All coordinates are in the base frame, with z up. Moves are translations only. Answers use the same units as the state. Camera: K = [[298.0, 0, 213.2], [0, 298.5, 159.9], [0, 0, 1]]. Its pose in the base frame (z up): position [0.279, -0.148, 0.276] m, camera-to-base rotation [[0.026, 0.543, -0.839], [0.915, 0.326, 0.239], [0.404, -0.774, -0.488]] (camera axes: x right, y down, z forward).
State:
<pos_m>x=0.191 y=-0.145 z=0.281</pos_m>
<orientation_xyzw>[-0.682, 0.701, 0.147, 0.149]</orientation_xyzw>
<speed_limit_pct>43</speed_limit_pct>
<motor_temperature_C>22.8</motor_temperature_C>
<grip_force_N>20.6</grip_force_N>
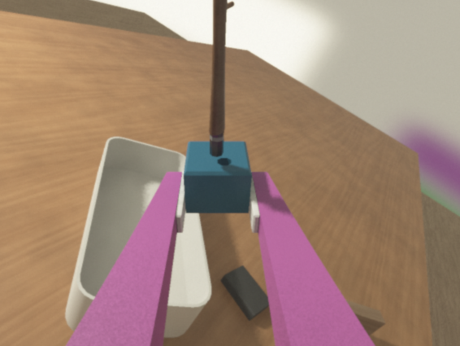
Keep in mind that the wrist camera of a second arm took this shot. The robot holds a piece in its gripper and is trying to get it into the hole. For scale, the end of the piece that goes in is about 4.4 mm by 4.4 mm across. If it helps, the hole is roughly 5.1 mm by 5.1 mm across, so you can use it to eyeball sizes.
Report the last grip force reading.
20.6 N
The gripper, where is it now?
x=0.191 y=-0.145 z=0.281
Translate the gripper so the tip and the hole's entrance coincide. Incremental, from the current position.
x=-0.002 y=0.005 z=-0.003
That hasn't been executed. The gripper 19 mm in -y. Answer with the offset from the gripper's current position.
x=0.000 y=-0.019 z=0.000
